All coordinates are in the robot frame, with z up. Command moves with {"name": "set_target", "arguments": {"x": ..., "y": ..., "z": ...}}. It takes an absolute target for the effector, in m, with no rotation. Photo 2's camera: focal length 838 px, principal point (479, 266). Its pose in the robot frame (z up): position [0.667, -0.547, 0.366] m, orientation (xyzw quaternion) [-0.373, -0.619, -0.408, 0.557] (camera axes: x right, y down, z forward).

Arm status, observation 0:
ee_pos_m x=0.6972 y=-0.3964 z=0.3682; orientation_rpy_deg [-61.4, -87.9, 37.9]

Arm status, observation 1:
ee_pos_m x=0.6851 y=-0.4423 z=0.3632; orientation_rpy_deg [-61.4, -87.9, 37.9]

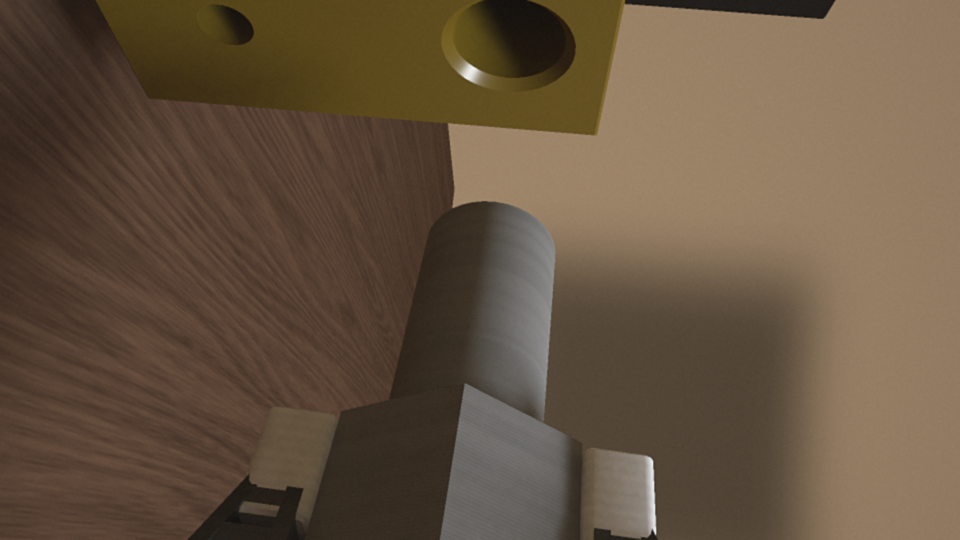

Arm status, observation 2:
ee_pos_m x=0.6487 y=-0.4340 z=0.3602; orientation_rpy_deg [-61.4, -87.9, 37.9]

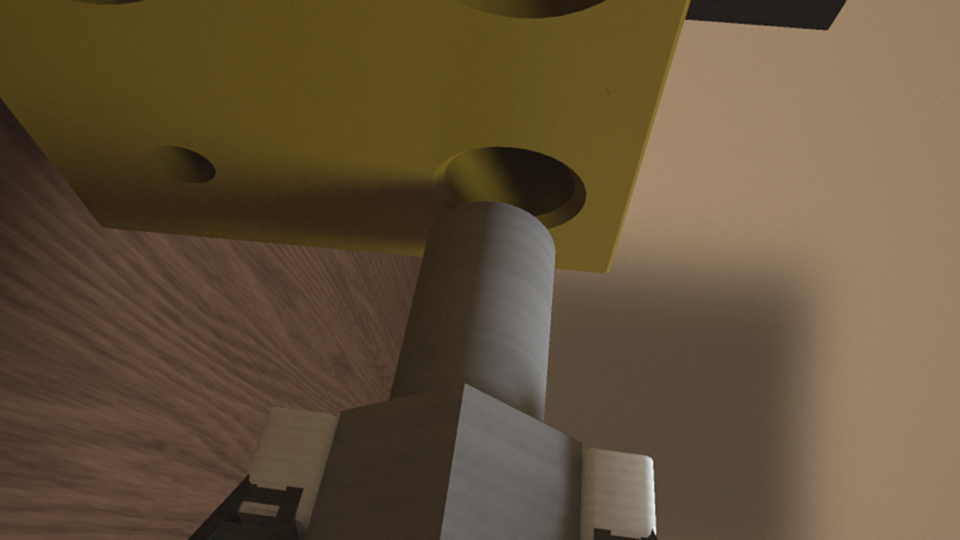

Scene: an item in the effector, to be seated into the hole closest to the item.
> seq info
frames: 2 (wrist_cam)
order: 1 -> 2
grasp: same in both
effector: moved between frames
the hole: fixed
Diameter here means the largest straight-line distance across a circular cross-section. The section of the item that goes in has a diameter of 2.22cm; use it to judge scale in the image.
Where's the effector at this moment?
x=0.6487 y=-0.4340 z=0.3602
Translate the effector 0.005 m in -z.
{"name": "set_target", "arguments": {"x": 0.6487, "y": -0.4340, "z": 0.3552}}
